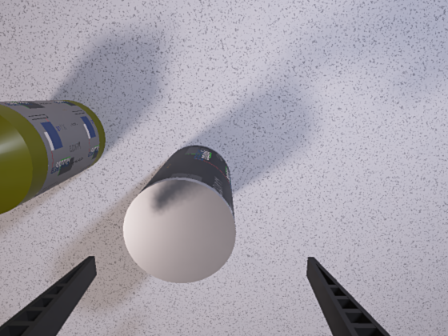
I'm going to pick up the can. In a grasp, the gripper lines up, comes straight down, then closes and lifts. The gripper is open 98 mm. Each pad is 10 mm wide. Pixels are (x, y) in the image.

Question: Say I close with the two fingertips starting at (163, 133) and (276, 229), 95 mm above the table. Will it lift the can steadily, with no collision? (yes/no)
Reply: no
